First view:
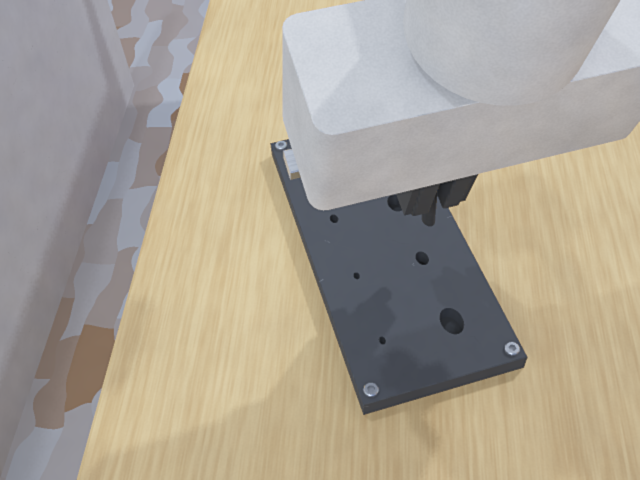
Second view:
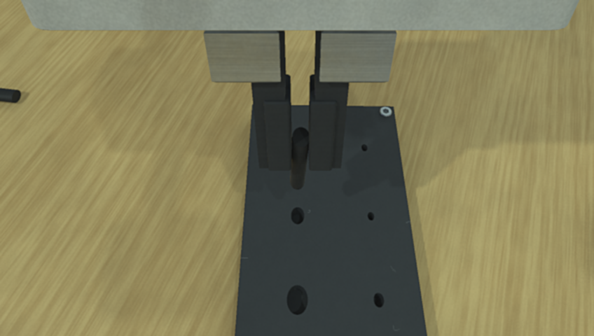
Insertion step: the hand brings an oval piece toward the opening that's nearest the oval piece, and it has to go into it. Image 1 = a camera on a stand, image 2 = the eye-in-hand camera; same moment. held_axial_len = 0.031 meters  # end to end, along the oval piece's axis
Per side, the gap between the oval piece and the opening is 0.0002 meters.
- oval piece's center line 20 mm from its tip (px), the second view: (299, 153)
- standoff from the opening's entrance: 32.2 mm
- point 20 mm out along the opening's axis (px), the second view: (298, 196)

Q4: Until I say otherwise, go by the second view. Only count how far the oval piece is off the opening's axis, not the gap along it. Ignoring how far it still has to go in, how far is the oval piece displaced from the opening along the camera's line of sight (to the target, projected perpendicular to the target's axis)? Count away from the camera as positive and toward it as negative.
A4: +1.3 mm

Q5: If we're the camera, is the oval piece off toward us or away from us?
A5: away from us

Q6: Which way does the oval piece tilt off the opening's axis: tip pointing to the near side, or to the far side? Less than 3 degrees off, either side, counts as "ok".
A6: ok
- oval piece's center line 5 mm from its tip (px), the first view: (428, 212)
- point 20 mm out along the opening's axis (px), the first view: (424, 233)
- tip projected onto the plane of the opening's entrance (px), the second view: (296, 213)

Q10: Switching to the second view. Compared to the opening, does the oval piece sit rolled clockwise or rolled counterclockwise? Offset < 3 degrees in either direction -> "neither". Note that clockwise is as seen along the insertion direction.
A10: neither
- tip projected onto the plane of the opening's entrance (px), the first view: (424, 259)
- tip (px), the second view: (297, 180)

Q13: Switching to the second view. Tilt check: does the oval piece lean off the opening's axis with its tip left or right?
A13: left

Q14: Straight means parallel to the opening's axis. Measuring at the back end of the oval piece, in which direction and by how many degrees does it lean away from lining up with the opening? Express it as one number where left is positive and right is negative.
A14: -2°
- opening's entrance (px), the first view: (422, 258)
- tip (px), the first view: (428, 219)
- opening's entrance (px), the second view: (297, 215)

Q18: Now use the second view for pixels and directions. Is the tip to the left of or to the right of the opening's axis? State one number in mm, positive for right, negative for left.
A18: -0.6
